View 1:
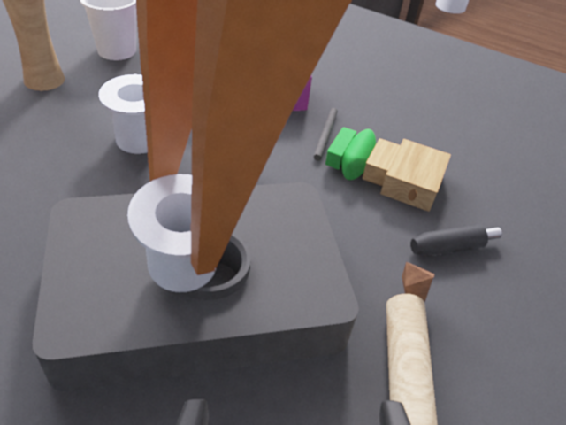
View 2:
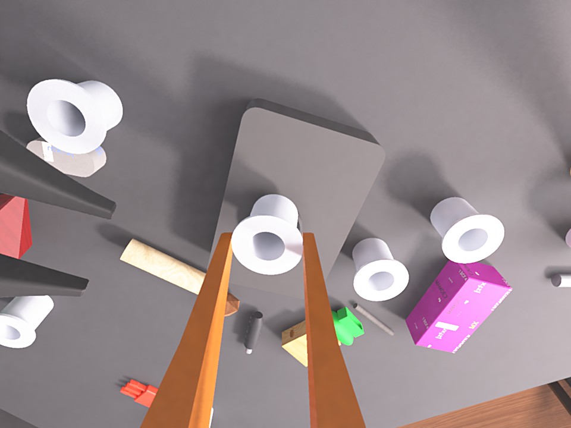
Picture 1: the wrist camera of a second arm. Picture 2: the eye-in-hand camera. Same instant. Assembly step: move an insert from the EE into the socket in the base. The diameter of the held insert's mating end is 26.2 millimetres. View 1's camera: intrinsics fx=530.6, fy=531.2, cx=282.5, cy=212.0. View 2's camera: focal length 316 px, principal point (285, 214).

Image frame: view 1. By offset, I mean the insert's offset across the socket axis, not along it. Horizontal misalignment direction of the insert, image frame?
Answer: left

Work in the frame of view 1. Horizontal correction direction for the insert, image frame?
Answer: right

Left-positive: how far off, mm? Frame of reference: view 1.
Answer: 10.4 mm

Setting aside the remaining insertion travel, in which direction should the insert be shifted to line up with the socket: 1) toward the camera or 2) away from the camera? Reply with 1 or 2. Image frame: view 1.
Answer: 2

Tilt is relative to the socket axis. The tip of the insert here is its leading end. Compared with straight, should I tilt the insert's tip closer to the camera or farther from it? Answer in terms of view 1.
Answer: Closer to the camera.

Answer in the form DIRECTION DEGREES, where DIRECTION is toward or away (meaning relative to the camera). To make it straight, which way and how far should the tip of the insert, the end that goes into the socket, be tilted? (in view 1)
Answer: toward 5

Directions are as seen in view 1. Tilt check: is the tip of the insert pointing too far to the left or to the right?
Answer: left

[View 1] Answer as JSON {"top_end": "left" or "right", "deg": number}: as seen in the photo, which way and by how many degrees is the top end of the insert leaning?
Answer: {"top_end": "right", "deg": 2}
